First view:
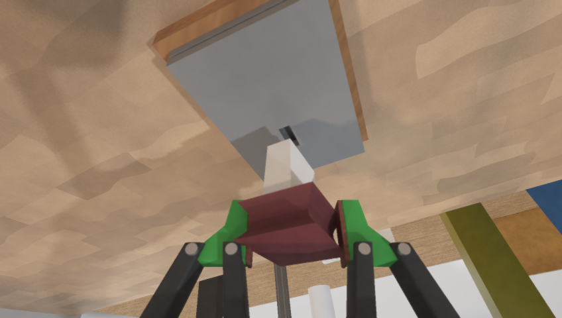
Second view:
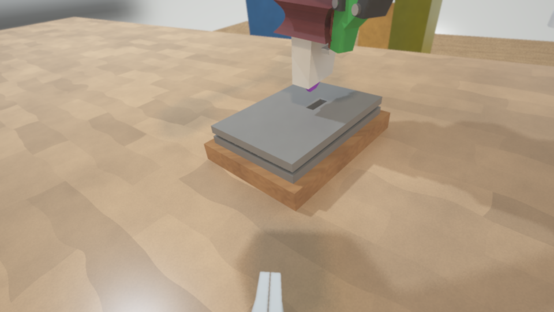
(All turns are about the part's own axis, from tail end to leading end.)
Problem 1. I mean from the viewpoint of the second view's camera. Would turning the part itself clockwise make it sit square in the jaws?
Yes
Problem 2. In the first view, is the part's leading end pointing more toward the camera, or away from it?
Away
